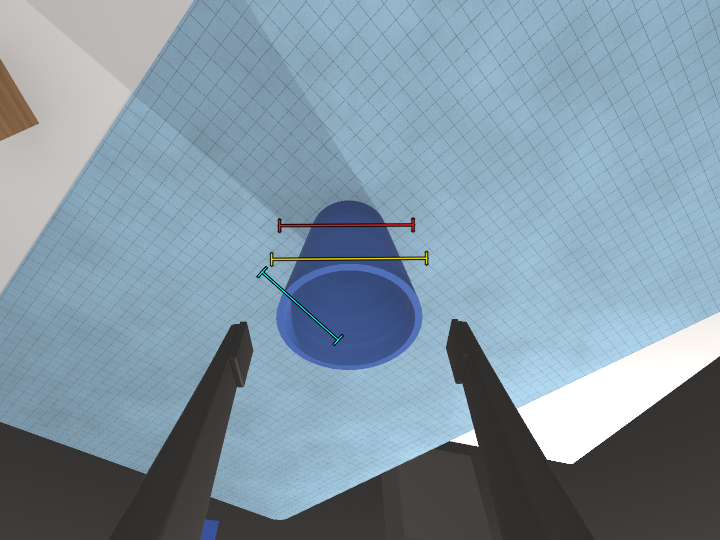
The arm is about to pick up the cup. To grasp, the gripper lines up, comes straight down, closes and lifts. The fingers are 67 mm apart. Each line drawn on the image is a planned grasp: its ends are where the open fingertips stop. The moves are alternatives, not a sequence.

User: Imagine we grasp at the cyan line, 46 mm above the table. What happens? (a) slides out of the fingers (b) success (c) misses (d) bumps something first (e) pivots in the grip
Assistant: a

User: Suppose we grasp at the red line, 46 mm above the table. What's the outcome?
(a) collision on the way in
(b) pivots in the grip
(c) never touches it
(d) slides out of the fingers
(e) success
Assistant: d
